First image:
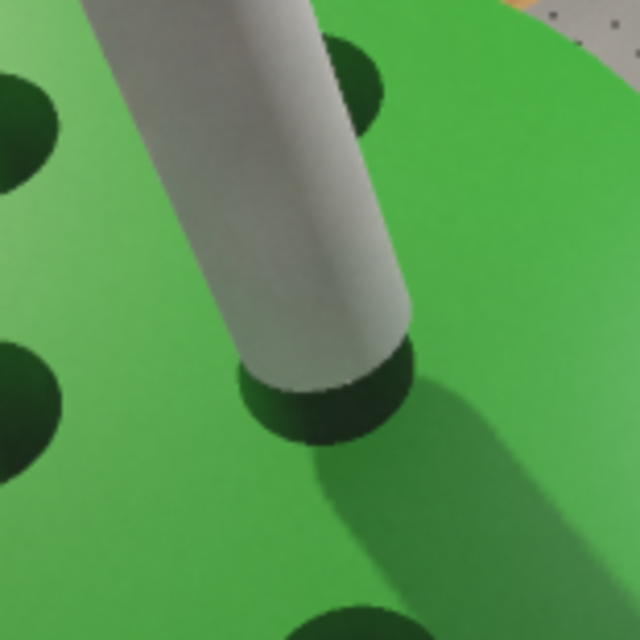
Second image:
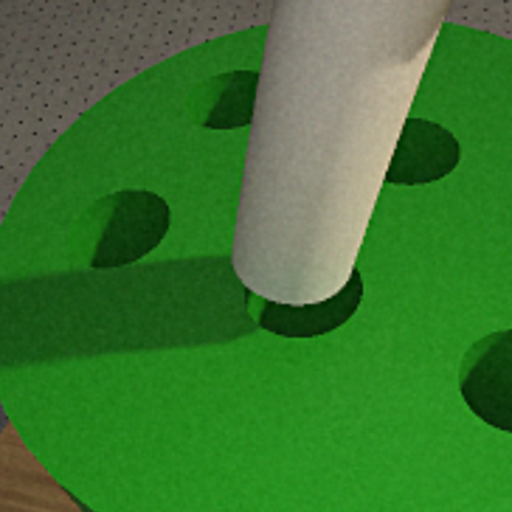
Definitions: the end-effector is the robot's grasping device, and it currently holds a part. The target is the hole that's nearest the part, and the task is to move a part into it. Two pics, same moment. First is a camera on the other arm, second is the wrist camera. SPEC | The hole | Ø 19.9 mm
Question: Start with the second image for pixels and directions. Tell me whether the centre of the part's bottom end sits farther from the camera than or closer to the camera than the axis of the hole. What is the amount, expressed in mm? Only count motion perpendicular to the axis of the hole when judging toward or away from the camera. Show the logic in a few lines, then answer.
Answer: The second image: tip at (291, 261), hole at (303, 290)
The first image: tip at (326, 330), hole at (326, 368)
Let g be the gap along the axis, d the offset away from the second image's camera, and s the offset to the right in the second image
s ≈ -1.3 mm
In the second image it looks 5.0 mm out along the axis: 0.61 g + 0.79 d + 0.01 s = 5.0
In the first image it looks 4.0 mm out along the axis: 0.54 g - 0.39 d + 0.75 s = 4.0
Solving: g = 8.9 mm, d = -0.5 mm
Answer: Closer, 0.5 mm
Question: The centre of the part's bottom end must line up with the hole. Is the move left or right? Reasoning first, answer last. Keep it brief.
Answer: Tip at (291, 261), hole at (303, 290)
Gap along the axis ≈ 8.8 mm
Pushed straight in, it lands at (296, 293)
Its miss has a component of 7.7 px left
Scale that way ≈ 6.0 px/mm
Offset = 7.7 / 6.0 = 1.3 mm
Answer: Right
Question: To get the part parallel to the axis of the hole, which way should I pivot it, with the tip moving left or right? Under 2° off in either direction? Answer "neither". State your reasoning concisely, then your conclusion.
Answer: Tip at (291, 261)
30 mm back along its center line: (325, 124)
If it were straight, that would be at (272, 124)
The difference has a component of 53.2 px right
At about 7.75 px/mm, that's 53.2 / 7.75 = 6.9 mm
Its upper end leans asin(6.9 / 30) = 13° that way, so its tip points left
Answer: Right
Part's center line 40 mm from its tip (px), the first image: (209, 32)
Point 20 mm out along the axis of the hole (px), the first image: (299, 265)
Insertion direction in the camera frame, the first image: [0.02, 0.48, 0.88]
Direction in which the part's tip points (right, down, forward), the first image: [0.17, 0.62, 0.77]
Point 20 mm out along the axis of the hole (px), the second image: (293, 211)
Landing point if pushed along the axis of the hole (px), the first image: (337, 372)
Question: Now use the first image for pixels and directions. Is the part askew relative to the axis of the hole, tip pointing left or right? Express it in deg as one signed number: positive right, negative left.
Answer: 5
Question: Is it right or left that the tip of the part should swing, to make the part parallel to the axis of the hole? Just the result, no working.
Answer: Left
